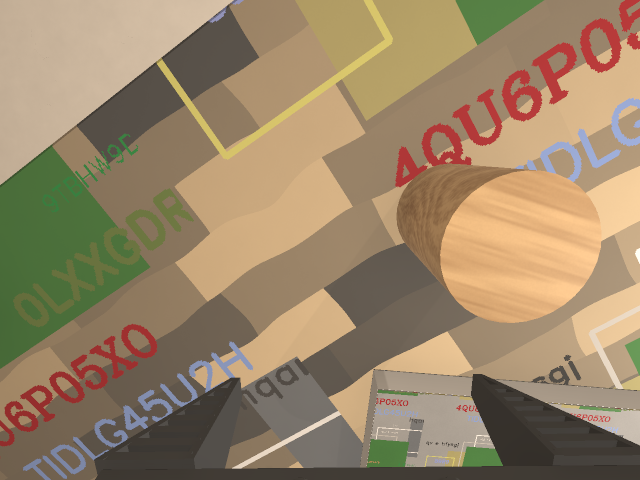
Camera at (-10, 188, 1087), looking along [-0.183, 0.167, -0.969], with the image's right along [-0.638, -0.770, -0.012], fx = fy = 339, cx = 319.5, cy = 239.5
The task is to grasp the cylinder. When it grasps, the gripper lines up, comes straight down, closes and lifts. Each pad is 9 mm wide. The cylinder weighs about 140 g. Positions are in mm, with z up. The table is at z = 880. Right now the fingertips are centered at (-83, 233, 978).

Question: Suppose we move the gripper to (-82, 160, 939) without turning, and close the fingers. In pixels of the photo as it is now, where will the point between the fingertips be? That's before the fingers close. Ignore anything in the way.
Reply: (475, 238)

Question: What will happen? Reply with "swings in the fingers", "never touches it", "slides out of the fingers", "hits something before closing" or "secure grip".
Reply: secure grip

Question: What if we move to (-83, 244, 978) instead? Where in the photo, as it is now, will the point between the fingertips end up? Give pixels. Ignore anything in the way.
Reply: (332, 402)

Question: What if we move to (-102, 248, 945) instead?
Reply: (349, 384)

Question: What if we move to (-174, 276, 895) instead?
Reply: (377, 429)

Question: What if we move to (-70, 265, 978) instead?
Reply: (268, 409)
